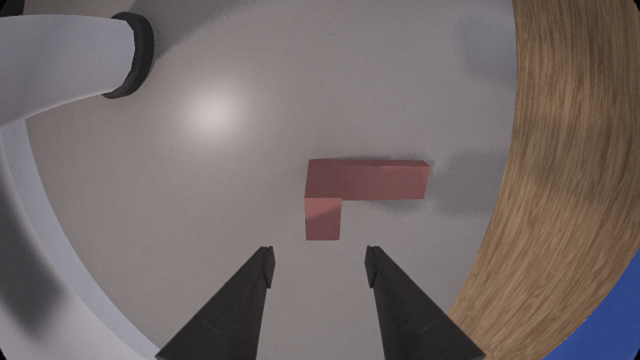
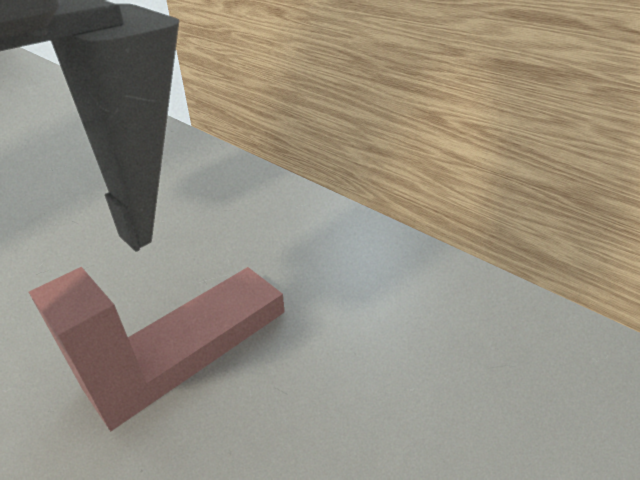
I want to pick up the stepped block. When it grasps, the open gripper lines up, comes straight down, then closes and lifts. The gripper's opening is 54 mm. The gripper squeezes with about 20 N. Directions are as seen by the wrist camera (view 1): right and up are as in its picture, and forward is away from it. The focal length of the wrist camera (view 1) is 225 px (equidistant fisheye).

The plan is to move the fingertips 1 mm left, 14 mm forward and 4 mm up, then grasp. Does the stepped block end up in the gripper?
No.

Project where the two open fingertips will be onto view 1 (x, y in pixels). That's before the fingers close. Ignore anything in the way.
[276, 242] and [359, 242]

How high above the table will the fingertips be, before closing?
74 mm

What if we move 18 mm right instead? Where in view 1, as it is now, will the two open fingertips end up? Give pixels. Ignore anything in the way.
[304, 255] and [393, 252]

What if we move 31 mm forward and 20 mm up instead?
[282, 213] and [357, 212]

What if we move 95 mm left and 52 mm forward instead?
[187, 228] and [239, 232]

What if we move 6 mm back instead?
[272, 257] and [367, 257]
